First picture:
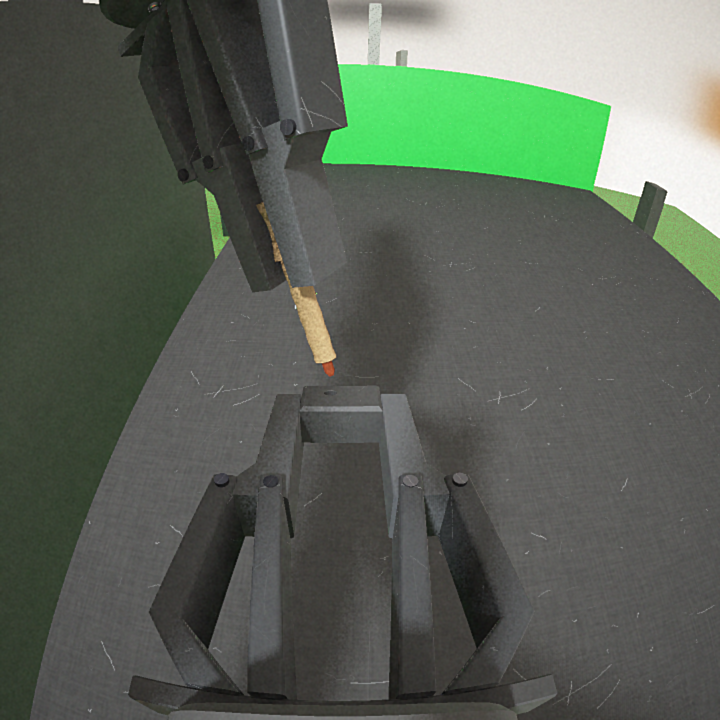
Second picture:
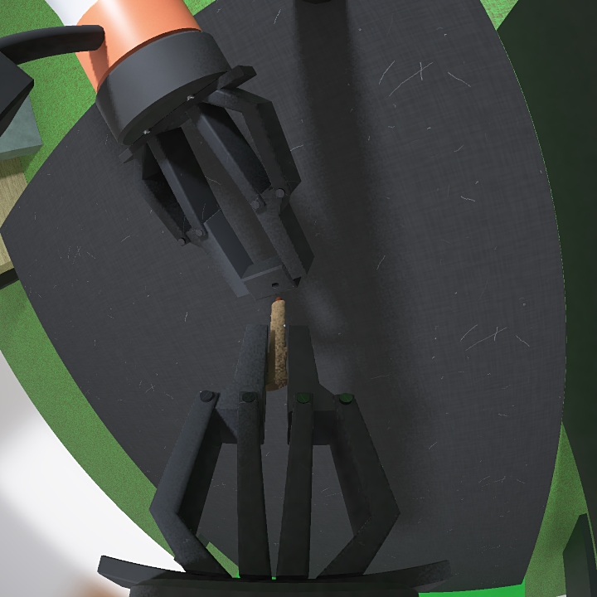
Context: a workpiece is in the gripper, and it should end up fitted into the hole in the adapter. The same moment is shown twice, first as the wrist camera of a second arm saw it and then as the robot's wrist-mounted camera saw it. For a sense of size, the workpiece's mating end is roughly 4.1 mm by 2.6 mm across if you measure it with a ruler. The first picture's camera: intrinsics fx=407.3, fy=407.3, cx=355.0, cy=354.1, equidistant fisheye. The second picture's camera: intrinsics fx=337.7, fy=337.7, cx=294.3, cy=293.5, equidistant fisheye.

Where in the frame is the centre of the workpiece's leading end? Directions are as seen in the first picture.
[331, 375]
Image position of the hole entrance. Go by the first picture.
[330, 392]
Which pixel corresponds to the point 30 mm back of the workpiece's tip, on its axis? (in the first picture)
[307, 306]
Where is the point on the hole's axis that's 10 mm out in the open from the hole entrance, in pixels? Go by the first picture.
[330, 370]
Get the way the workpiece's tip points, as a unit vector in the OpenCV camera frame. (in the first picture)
[0.26, 0.86, 0.45]
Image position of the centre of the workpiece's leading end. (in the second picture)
[278, 297]
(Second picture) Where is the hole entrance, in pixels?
[275, 285]
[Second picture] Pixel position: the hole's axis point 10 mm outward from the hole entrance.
[270, 295]
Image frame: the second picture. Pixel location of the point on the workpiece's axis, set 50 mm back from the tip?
[277, 353]
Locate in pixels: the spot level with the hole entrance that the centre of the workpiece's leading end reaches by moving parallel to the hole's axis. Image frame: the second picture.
[280, 293]
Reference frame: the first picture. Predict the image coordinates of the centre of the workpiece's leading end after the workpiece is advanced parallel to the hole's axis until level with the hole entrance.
[331, 384]
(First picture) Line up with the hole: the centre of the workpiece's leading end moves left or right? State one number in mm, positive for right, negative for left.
0
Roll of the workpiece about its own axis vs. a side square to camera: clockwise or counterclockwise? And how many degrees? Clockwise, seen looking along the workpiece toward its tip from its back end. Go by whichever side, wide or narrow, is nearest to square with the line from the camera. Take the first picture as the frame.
Unclear from this view: probably between 38° clockwise and 4° counterclockwise. A closer look or another angle would help.
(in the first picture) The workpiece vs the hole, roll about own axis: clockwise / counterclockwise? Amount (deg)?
Unclear from this view: probably between 33° clockwise and 4° counterclockwise. I'd look again from closer, or from another side.
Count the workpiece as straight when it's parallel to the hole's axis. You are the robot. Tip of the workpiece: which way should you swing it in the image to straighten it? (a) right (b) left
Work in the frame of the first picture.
b
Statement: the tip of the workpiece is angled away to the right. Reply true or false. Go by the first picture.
true
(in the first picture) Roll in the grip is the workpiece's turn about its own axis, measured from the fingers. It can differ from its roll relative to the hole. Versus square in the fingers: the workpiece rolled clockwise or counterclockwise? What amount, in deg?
Hard to tell from this view: probably between 3° counterclockwise and 40° counterclockwise. A closer look or another angle would help.
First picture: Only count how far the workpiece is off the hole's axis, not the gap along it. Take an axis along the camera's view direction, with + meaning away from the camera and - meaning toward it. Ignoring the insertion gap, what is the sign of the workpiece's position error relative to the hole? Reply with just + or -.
+
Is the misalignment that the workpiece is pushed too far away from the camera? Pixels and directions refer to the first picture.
Yes
